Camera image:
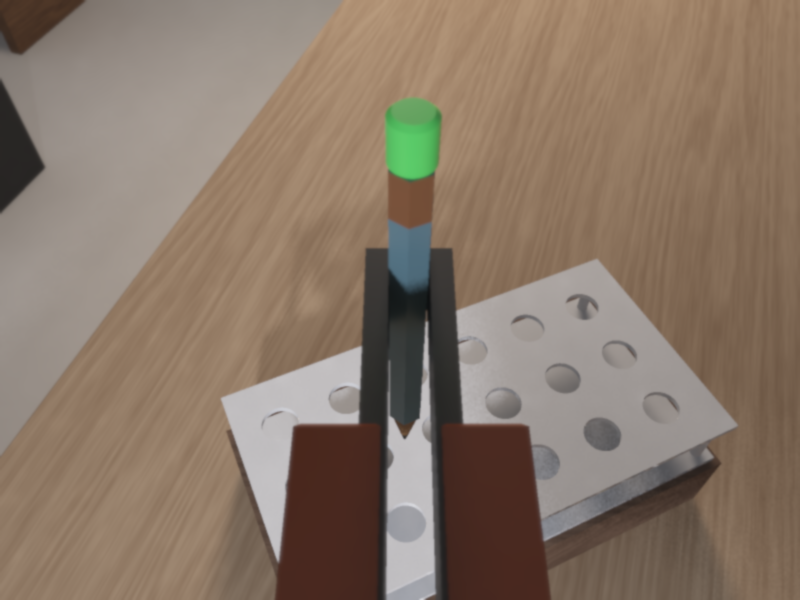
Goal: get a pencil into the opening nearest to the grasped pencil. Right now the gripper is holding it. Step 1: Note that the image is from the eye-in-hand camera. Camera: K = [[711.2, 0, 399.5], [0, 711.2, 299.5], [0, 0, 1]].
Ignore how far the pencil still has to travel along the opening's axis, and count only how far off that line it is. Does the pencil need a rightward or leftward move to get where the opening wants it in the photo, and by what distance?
Rightward, 0.9 mm

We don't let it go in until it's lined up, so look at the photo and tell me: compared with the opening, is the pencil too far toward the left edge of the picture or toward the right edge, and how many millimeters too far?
Toward the left edge, 0.9 mm

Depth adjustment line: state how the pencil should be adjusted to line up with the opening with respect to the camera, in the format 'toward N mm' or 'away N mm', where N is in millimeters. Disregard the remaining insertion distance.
away 0.7 mm

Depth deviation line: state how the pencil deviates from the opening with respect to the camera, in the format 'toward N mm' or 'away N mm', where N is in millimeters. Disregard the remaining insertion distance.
toward 0.7 mm

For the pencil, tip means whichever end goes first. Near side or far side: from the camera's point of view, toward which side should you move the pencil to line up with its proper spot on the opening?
Far side
